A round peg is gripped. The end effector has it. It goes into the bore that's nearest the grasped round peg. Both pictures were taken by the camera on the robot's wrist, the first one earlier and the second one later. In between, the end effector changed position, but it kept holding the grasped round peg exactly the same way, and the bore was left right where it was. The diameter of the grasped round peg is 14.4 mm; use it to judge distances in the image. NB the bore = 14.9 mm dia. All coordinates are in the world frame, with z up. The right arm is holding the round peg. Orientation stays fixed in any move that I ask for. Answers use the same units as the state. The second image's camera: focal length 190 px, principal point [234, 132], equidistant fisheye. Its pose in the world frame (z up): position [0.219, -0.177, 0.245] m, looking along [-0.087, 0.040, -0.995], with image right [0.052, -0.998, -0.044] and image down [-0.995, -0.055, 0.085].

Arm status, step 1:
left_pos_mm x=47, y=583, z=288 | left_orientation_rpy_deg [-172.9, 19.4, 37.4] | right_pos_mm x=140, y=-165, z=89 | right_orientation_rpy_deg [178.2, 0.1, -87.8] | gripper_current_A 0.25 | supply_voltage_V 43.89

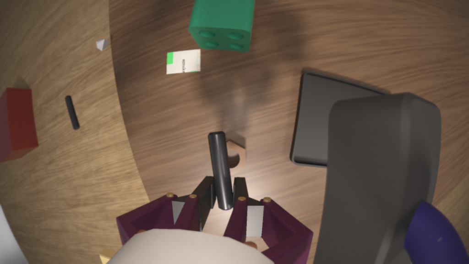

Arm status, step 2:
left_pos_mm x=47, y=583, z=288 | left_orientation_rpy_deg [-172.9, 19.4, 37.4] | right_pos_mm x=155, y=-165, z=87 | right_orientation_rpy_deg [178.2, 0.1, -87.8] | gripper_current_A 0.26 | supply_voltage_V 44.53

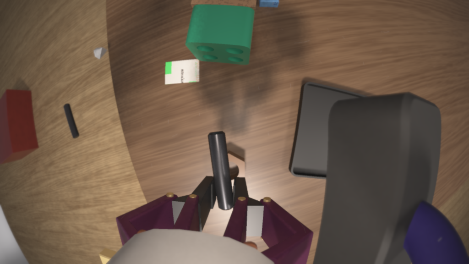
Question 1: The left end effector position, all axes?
x=47, y=583, z=288
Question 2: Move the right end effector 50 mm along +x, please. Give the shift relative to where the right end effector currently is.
x=50, y=0, z=0
